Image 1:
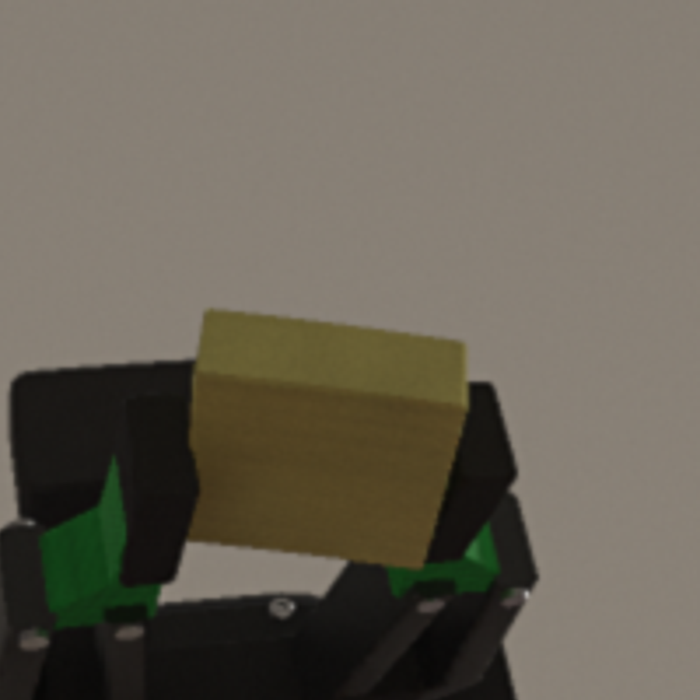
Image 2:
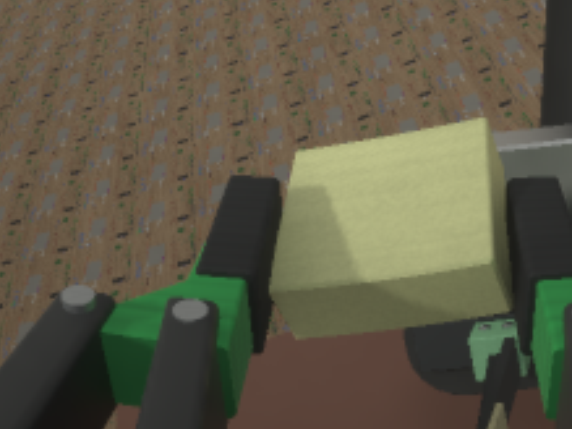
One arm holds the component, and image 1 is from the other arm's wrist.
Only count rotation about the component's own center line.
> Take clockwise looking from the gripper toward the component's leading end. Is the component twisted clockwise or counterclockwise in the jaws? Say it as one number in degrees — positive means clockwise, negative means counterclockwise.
-16.5
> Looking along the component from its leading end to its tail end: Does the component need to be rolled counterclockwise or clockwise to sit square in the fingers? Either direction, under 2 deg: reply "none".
Counterclockwise
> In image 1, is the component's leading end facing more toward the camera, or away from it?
Toward
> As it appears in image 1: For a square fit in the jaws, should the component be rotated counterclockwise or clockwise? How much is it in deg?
16.5 deg counterclockwise
